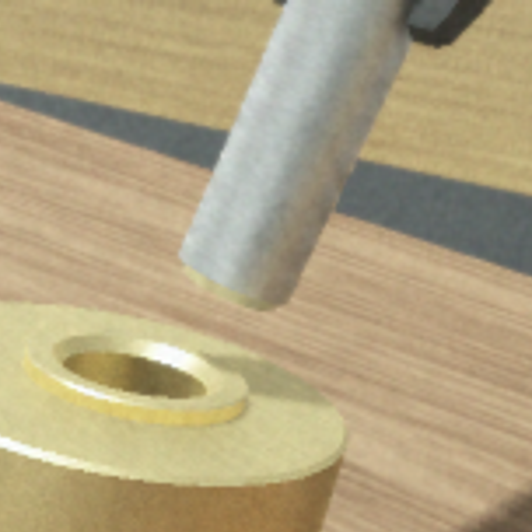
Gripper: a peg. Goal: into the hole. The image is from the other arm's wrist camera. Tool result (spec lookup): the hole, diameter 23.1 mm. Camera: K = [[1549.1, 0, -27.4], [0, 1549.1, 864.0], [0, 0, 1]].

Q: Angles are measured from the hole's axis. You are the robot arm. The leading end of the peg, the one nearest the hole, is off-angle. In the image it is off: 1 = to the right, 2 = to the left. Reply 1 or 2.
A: 2
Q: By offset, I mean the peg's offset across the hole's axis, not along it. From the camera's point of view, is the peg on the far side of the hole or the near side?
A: The far side
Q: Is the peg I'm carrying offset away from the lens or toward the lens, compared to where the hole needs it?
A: It's offset away from the lens.
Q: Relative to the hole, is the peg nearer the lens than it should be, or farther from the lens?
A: Farther
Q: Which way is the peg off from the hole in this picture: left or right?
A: right
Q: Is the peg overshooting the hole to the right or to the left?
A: right
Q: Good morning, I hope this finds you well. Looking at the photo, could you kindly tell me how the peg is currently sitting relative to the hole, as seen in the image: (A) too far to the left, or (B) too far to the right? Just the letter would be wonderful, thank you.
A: B
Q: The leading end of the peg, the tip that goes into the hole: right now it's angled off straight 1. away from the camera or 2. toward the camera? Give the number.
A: 2
